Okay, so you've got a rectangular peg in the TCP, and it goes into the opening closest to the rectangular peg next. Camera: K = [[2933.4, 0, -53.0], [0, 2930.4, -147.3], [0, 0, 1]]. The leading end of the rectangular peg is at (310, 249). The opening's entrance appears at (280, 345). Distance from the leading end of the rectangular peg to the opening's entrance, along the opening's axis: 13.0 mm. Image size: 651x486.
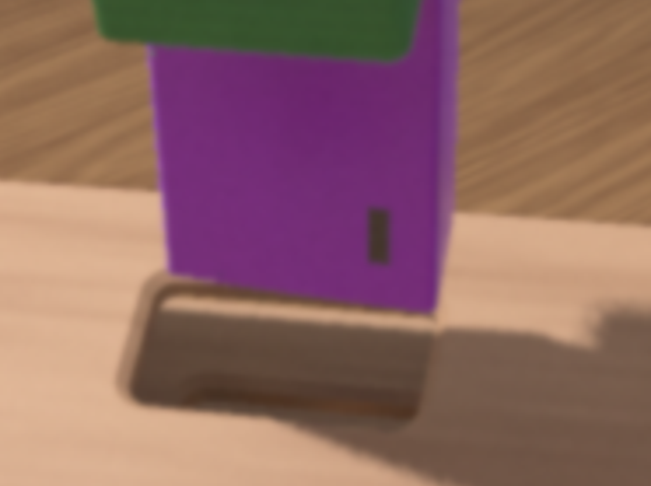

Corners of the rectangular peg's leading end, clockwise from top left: (200, 191), (442, 224), (426, 311), (179, 275)
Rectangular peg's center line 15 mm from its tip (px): (307, 133)
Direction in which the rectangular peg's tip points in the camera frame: [0.10, 0.71, 0.70]
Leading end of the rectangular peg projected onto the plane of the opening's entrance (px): (331, 348)
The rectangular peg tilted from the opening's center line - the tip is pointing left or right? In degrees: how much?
Left, 6°
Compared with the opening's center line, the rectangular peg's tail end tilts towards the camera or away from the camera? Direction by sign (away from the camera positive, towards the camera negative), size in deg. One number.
-4
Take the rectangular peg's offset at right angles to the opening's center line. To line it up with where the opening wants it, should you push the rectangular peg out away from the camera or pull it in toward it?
Push out
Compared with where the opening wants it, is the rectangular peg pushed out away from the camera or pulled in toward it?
Pulled in
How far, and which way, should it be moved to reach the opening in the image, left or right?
4 mm left
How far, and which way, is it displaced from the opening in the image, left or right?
4 mm right
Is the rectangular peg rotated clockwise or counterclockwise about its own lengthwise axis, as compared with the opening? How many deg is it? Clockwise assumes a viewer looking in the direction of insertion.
Counterclockwise, 1°
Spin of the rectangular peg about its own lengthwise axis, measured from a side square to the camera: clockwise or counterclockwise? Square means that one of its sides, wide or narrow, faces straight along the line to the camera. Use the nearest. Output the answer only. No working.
Clockwise
